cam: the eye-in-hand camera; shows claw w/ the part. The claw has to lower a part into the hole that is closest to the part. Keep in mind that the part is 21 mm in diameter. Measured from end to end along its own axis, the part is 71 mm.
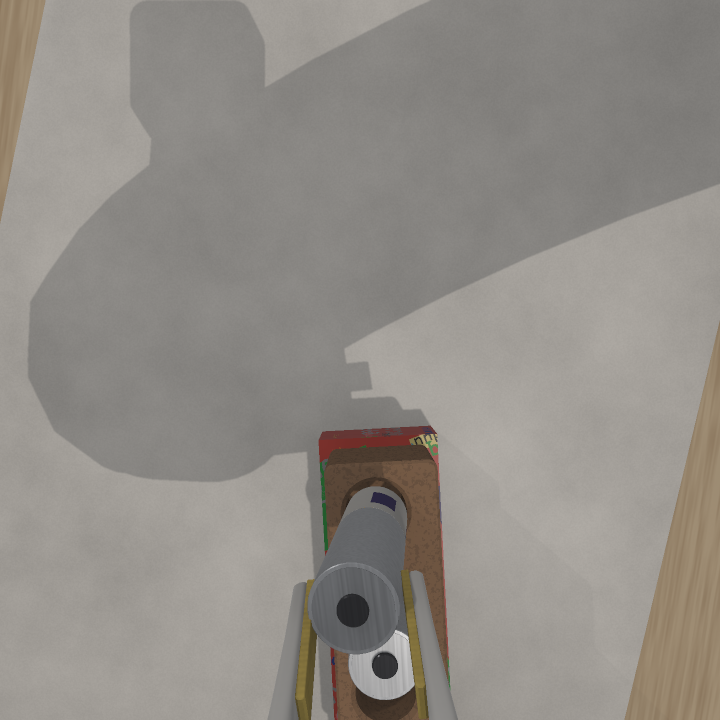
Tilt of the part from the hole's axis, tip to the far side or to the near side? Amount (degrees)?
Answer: 0°
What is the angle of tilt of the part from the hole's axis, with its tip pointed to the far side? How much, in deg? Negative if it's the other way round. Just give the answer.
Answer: 0
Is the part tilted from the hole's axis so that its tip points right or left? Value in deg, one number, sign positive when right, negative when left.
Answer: 5
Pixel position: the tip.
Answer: [376, 516]
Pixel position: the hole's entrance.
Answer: [376, 512]
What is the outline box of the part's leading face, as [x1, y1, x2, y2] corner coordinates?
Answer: [345, 486, 407, 546]
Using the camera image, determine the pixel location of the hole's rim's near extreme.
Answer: [374, 481]
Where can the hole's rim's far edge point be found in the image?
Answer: [378, 543]
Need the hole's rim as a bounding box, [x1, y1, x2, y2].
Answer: [345, 481, 407, 543]
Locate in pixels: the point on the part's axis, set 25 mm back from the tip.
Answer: [370, 541]
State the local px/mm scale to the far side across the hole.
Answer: 2.9
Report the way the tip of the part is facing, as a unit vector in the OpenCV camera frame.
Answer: [0.10, -0.04, 0.99]
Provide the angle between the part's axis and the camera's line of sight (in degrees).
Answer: 17°
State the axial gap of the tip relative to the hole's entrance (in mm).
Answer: 4.8 mm
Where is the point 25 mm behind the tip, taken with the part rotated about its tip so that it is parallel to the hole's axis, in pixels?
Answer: [378, 540]
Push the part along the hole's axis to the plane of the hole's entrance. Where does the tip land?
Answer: [376, 512]
